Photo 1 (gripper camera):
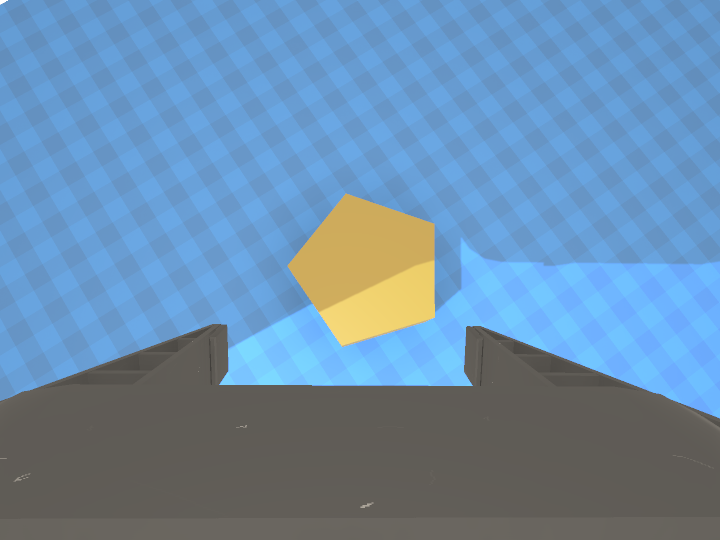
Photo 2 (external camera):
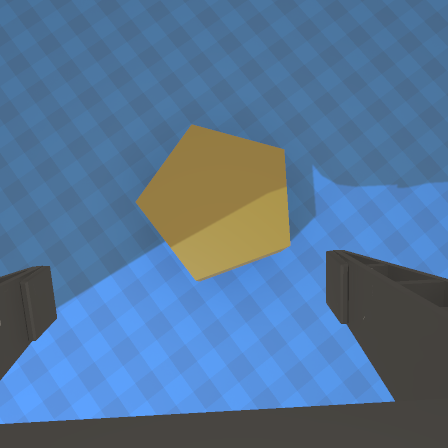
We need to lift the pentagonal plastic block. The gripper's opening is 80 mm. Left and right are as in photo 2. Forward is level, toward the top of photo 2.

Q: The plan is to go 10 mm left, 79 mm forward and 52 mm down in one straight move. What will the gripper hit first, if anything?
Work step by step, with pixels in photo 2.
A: Path of the gripper's tip: (190, 284) to (180, 110)
Height above the table: 91 mm to 39 mm
Nothing is in the way.
Answer: Nothing
